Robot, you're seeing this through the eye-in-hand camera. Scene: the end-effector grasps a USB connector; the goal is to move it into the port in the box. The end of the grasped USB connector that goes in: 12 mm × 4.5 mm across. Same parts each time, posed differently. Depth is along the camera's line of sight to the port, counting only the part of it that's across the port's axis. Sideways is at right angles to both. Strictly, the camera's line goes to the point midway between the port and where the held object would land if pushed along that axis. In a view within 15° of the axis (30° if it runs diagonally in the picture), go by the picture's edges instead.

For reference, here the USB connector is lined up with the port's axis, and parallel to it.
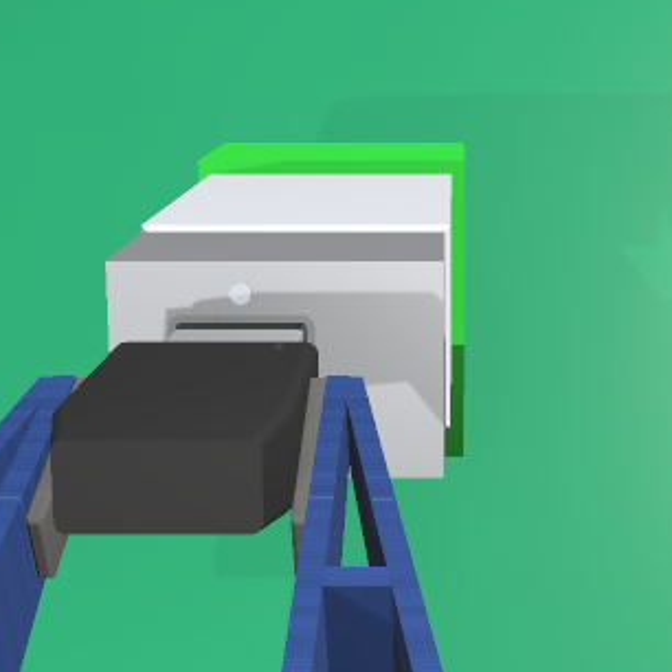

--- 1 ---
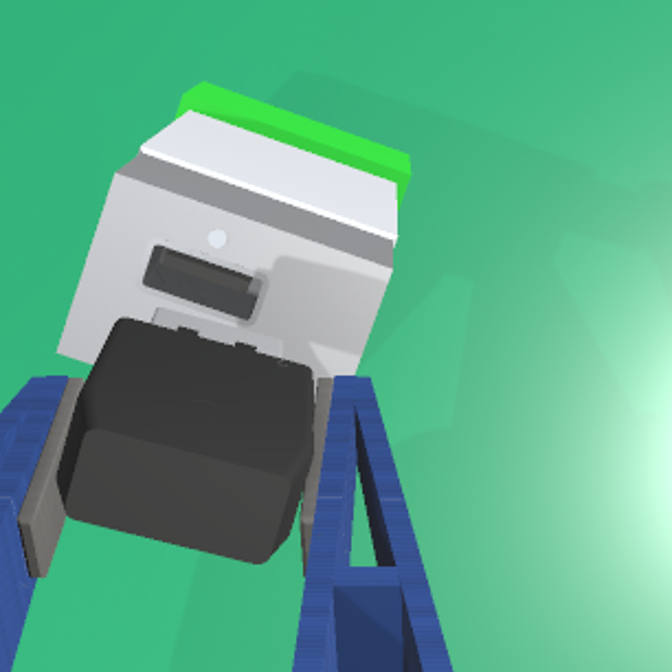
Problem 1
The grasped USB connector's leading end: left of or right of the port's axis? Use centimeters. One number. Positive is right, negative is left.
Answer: 0.41
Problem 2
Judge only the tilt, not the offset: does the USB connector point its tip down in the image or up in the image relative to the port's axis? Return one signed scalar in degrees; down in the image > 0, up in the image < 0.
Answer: -1
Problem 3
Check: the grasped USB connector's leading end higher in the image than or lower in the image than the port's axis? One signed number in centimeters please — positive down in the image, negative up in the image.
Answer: 0.07
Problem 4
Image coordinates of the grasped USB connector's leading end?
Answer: (214, 345)
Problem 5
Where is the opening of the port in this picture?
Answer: (202, 282)
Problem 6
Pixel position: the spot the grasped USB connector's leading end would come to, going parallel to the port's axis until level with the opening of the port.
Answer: (240, 288)
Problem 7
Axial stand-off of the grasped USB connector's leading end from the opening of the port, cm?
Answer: Unclear when looking along the axis: about 1.20 to 2.90 cm. A side view would settle it.

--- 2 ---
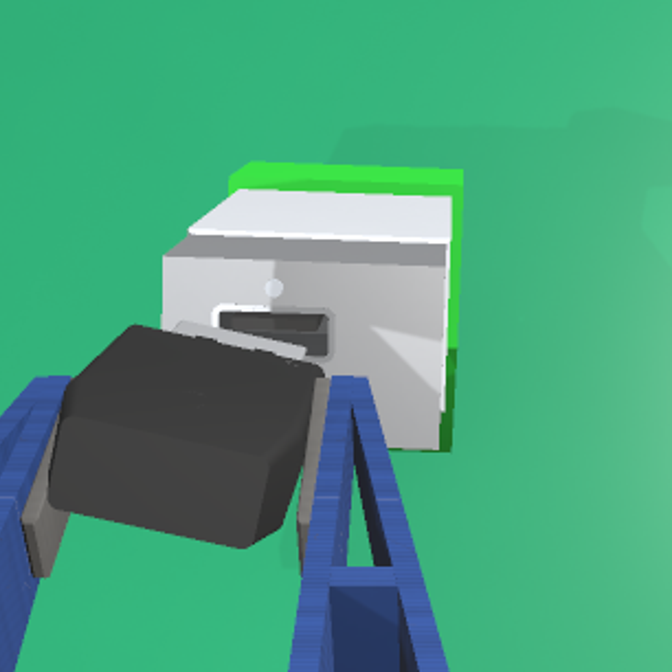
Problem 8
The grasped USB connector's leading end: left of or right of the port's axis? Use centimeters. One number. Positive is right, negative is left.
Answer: 0.03
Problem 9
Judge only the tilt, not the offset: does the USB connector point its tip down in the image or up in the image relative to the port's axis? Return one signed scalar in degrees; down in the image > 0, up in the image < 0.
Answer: 0
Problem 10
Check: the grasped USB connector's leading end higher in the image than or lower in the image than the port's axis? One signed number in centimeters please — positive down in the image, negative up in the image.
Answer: -0.39
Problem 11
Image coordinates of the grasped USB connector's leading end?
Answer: (239, 355)
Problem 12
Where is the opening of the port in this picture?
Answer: (273, 333)
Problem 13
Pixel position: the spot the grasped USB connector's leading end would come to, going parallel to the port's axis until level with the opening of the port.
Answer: (275, 299)
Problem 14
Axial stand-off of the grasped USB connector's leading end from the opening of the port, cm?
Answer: Unclear when looking along the axis: about 1.50 to 3.30 cm. A side view would settle it.

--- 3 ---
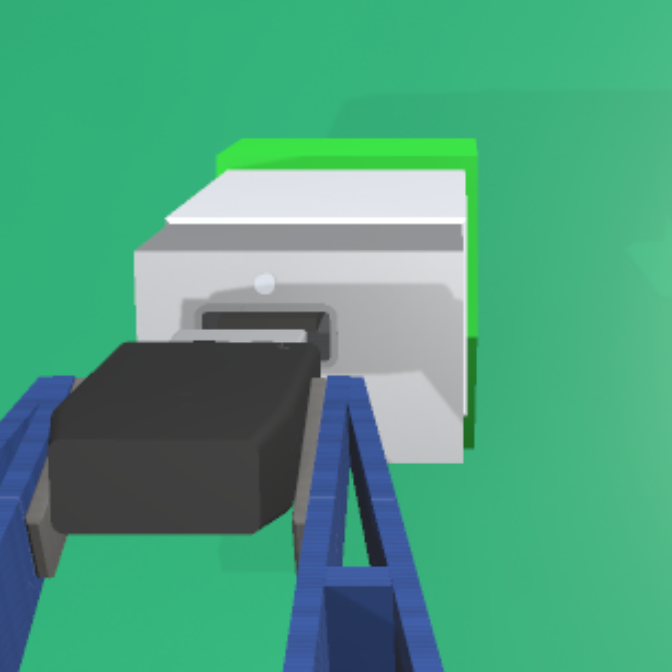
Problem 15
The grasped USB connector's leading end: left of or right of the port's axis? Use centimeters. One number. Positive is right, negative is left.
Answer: -0.12
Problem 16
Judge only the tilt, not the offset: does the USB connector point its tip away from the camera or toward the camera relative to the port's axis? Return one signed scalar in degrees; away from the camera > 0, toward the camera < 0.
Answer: 0
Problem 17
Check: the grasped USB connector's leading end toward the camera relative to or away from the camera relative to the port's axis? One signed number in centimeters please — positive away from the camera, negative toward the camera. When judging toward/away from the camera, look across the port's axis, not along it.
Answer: 0.09
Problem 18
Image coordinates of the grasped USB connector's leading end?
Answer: (242, 352)
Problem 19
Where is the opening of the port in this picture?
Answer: (266, 336)
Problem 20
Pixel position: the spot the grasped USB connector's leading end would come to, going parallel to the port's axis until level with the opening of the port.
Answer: (251, 338)
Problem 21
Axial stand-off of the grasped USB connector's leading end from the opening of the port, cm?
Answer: 0.56 cm

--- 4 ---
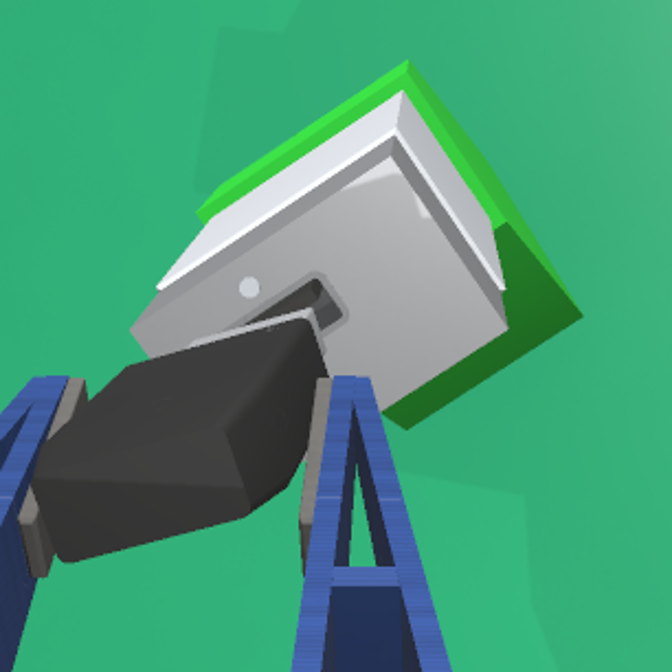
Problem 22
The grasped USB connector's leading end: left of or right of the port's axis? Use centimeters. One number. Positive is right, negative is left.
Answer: -0.12
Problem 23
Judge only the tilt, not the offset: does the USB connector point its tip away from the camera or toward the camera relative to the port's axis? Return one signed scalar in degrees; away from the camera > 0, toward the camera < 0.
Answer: -3
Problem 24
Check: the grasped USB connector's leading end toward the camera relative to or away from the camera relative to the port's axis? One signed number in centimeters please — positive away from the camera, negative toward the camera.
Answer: -0.08
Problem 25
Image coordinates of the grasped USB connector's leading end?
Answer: (259, 346)
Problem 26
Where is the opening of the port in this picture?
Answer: (279, 329)
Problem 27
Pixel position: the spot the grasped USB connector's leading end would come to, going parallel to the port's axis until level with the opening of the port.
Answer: (271, 317)
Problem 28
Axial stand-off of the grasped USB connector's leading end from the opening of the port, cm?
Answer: 1.07 cm

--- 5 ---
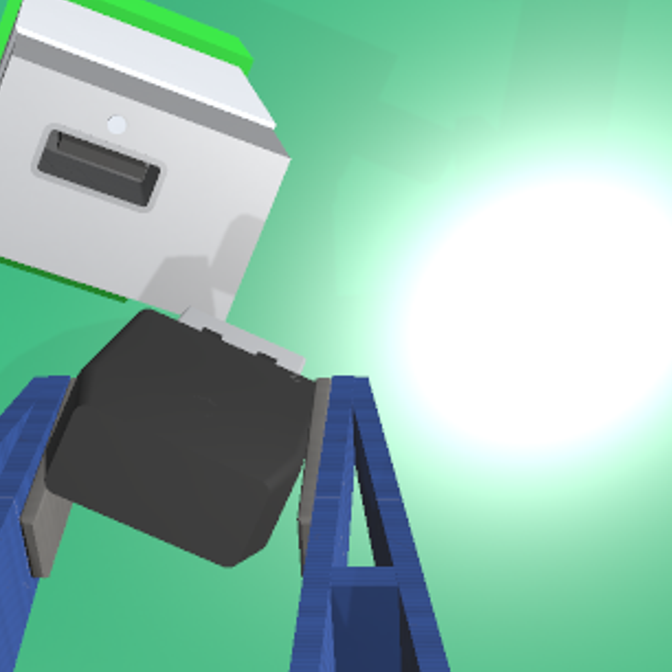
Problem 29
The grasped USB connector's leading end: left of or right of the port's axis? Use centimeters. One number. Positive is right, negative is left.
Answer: 1.14
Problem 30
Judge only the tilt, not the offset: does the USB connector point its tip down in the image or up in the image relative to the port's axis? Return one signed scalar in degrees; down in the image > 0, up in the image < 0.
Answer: 6
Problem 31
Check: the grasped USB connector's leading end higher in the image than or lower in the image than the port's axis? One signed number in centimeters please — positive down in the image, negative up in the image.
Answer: 1.13
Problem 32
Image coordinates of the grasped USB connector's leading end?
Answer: (238, 352)
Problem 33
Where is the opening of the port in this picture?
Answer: (99, 168)
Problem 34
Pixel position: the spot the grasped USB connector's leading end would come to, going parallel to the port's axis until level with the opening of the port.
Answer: (211, 261)
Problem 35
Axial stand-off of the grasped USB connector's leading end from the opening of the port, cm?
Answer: Unclear when looking along the axis: about 1.80 to 3.50 cm. A side view would settle it.
